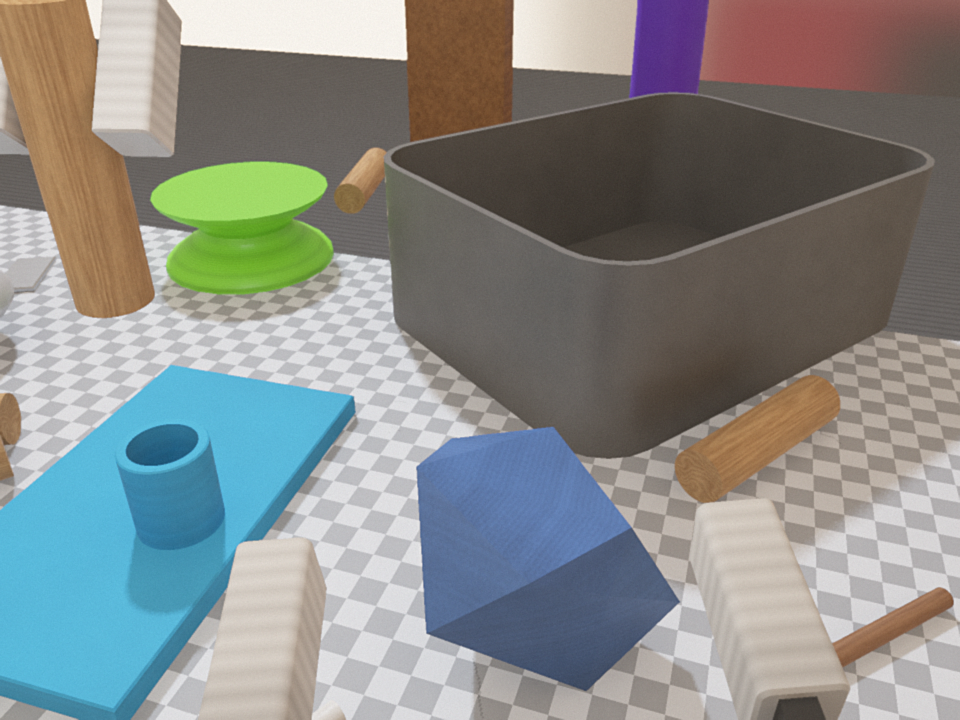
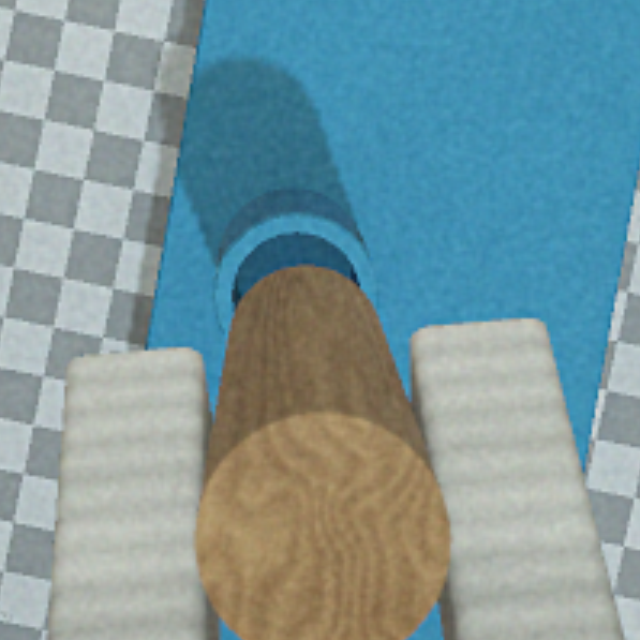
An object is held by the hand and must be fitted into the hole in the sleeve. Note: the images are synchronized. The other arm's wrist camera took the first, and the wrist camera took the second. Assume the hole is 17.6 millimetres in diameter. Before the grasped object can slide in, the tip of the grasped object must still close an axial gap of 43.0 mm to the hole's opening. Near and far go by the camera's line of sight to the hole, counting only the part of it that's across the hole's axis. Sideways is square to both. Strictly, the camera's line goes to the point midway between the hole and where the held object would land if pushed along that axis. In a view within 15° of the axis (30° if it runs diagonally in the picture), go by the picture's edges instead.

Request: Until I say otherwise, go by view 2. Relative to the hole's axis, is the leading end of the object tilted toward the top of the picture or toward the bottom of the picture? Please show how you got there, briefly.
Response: Leading end at (305,342)
50 mm back along its center line: (317,483)
If it were straight, that would be at (327,508)
The difference has a component of 24.7 px toward the top of the picture
At about 13.58 px/mm, that's 24.7 / 13.58 = 1.8 mm
Its back end leans asin(1.8 / 50) = 2° that way, so its leading end points toward the bottom of the picture
So: down

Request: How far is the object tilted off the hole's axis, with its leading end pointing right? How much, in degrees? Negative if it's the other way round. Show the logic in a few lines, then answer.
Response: Leading end at (305,342)
50 mm back along its center line: (317,483)
If it were straight, that would be at (327,508)
The difference has a component of 9.5 px left
At about 13.73 px/mm, that's 9.5 / 13.73 = 0.7 mm
Its back end leans asin(0.7 / 50) = 1° that way, so its leading end points right
So: +1

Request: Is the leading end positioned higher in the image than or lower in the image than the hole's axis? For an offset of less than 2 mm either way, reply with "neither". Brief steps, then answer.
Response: Leading end at (305,342), hole at (296,296)
Gap along the axis ≈ 43.0 mm
Pushed straight in, it lands at (295,266)
Its miss has a component of 29.9 px toward the top of the picture
Scale that way ≈ 7.3 px/mm
Offset = 29.9 / 7.3 = 4.1 mm
So: higher
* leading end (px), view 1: (115,299)
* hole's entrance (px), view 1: (162,444)
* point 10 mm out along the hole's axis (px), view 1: (154,411)
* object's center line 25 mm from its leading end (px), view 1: (87,192)
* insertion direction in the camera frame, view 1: [0.00, 0.86, 0.51]
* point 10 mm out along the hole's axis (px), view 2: (298,312)
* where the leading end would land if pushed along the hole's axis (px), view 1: (155,454)

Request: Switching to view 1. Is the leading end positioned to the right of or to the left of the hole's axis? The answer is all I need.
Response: left

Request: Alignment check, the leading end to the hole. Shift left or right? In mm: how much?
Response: 2.1 mm right
